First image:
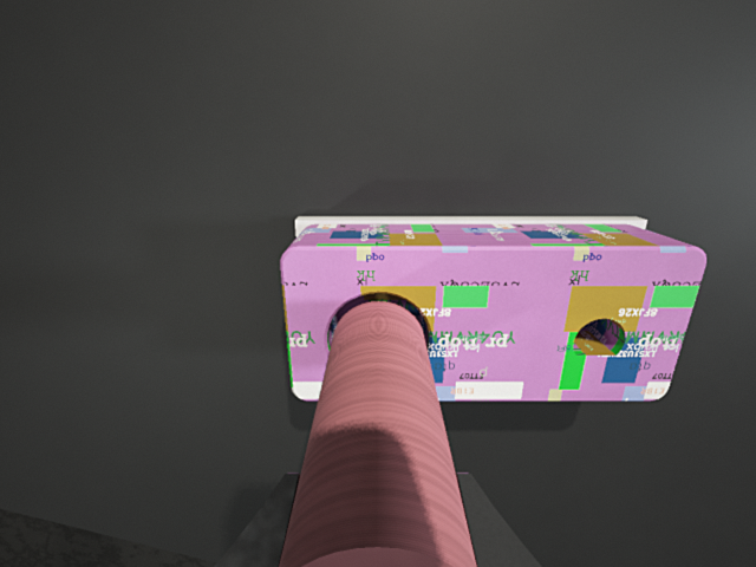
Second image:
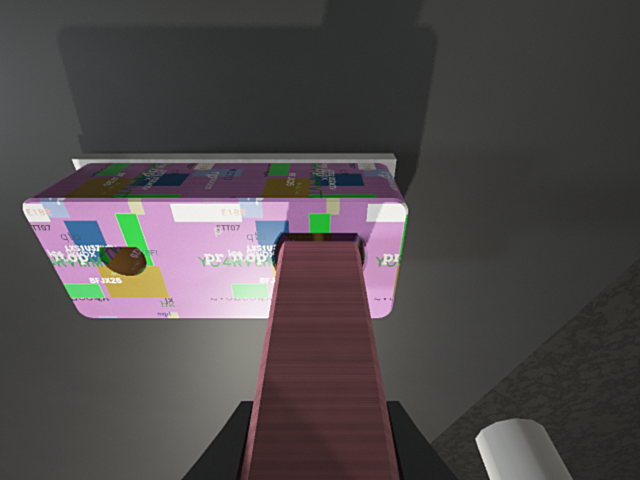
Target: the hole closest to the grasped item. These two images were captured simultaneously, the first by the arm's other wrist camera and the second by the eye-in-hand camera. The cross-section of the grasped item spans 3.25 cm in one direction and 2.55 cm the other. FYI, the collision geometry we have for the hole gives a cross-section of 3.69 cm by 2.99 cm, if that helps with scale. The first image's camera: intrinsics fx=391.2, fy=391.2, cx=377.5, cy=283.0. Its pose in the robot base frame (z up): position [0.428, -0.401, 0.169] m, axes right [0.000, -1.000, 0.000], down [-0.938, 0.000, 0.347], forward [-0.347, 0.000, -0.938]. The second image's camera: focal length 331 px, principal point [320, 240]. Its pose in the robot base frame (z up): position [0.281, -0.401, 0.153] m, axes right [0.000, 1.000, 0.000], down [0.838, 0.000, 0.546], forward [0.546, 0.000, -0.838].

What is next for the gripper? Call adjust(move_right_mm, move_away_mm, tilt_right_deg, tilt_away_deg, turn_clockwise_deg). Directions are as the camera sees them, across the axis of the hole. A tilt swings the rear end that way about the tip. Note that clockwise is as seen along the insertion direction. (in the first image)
adjust(-0.1, 0.0, 0, 0, 0)
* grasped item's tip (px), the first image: [378, 343]
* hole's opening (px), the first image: [378, 341]
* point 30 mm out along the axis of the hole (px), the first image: [378, 392]
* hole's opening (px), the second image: [319, 258]
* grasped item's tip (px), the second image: [319, 260]
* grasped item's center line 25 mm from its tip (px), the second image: [319, 305]
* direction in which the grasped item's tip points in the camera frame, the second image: [0.00, -0.55, 0.83]
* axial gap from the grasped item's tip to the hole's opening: 1.5 mm
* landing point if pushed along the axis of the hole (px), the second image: [319, 258]
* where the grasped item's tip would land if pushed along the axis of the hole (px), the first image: [378, 341]
